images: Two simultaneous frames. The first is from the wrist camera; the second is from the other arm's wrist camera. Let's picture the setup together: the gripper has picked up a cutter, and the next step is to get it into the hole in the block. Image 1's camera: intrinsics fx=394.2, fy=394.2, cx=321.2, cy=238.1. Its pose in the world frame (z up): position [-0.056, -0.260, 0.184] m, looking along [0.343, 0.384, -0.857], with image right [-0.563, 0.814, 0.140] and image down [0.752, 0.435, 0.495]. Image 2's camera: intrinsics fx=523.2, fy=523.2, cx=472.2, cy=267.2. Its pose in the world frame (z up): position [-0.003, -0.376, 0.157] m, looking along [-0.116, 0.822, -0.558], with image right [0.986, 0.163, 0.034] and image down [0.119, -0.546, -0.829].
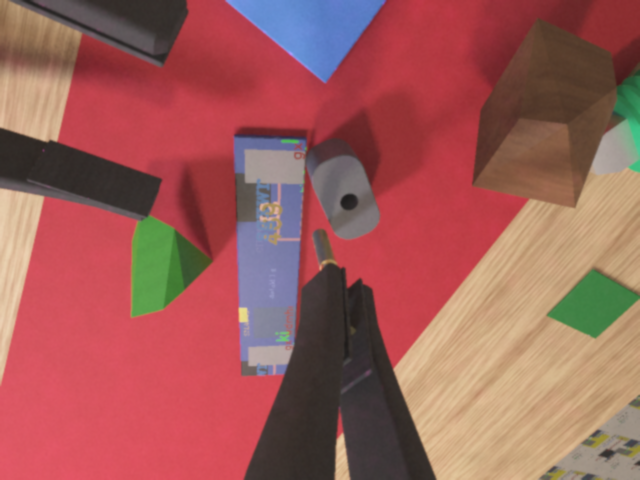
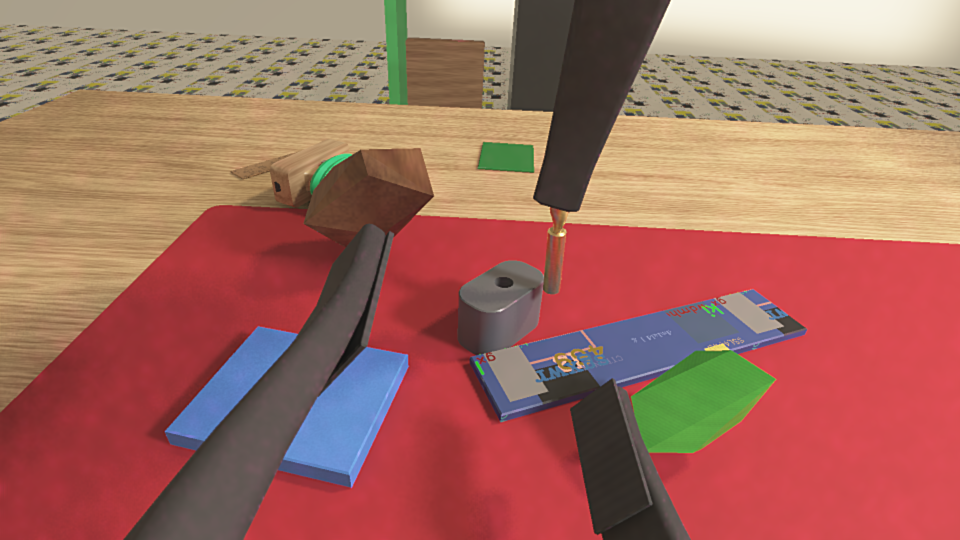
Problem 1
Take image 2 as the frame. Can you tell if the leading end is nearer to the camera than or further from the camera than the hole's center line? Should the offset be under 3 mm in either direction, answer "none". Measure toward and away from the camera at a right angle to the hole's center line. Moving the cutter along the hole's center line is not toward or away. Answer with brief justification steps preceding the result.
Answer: Image 2: leading end at (551, 290), hole at (503, 282)
Image 1: leading end at (319, 234), hole at (349, 202)
Let g be the gap along the axis, d the offset away from image 2's camera, and s the offset to the right in image 2
s ≈ 20.6 mm
In image 2 it looks -1.8 mm out along the axis: 0.82 g + 0.58 d - 0.03 s = -1.8
In image 1 it looks -18.9 mm across the axis (right is positive): 0.51 d - 0.86 s = -18.9
Solving: g = 0.2 mm, d = -2.3 mm
So: none
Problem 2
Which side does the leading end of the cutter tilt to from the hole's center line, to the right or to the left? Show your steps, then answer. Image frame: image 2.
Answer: Leading end at (551, 290)
30 mm back along its center line: (557, 230)
If it were straight, that would be at (560, 229)
The difference has a component of 3.1 px to the left
At about 2.56 px/mm, that's 3.1 / 2.56 = 1.2 mm
Its back end leans asin(1.2 / 30) = 2° that way, so its leading end points to the right
So: Right
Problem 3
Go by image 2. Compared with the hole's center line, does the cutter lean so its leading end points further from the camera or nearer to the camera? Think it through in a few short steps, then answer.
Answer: If it were straight, the cutter would be seen about 54° from end-on
It's seen about 52° from end-on
Its back end leans 54 - 52 = 2° nearer to the camera, so its leading end points further from the camera
So: Further
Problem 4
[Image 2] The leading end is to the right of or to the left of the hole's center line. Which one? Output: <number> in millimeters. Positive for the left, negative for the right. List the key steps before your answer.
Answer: Leading end at (551, 290), hole at (503, 282)
Gap along the axis ≈ 0.3 mm
Pushed straight in, it lands at (551, 291)
Its miss has a component of 48.0 px to the right
Scale that way ≈ 2.33 px/mm
Offset = 48.0 / 2.33 = 20.6 mm
So: -20.6
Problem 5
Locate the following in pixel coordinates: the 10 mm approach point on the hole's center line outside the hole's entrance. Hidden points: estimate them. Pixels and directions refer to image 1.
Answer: (353, 211)
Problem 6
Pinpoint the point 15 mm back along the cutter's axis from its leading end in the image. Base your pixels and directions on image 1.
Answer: (323, 250)
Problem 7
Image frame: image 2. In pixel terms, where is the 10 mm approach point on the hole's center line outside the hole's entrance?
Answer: (505, 263)
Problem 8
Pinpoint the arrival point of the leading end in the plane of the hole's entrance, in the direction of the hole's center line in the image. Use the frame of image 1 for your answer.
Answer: (319, 234)
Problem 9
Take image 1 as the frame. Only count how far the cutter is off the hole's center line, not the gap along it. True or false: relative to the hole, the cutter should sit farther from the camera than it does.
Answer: False
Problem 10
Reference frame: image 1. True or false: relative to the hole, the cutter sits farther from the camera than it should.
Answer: True
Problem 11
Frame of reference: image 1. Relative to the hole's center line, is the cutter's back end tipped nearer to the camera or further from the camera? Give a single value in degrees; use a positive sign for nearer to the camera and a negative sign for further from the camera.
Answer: 3
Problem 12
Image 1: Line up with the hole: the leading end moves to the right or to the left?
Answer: Right
